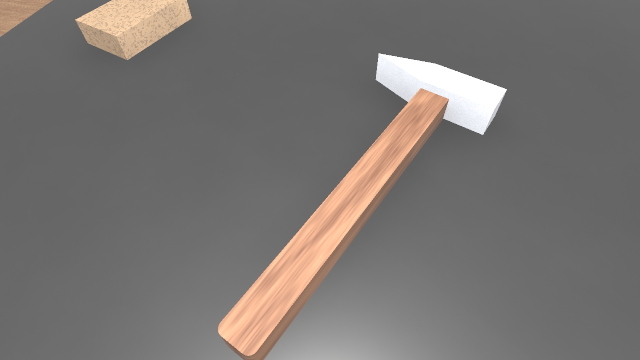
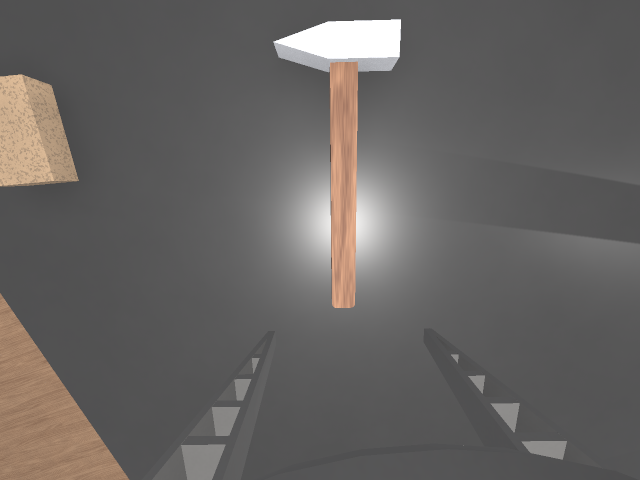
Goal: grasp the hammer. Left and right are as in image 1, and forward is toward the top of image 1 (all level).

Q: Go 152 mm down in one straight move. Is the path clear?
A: Yes.
